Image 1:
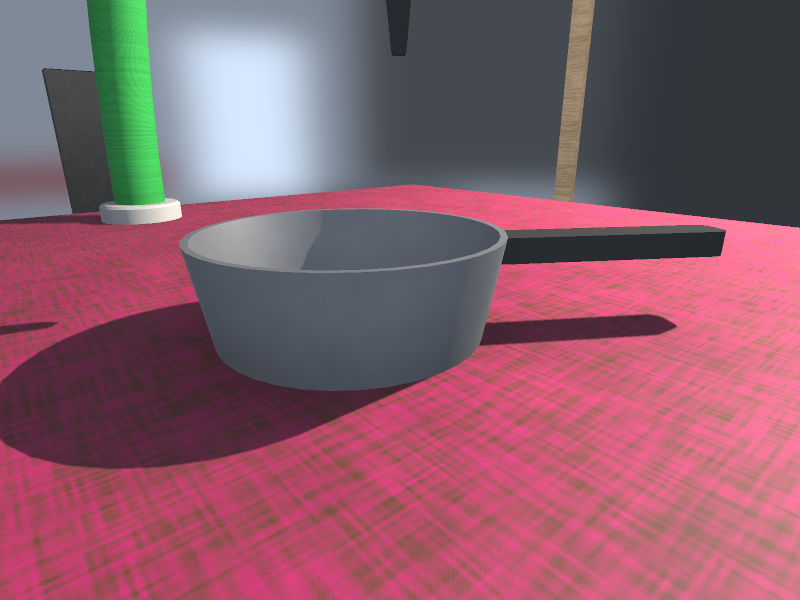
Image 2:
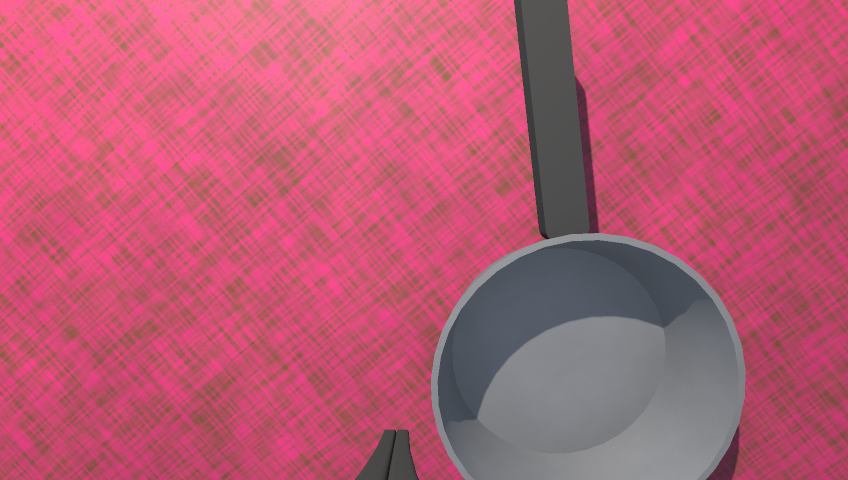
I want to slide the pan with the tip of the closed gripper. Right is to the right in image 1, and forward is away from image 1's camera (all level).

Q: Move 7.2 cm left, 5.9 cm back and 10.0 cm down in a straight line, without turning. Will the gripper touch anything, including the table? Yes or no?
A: No
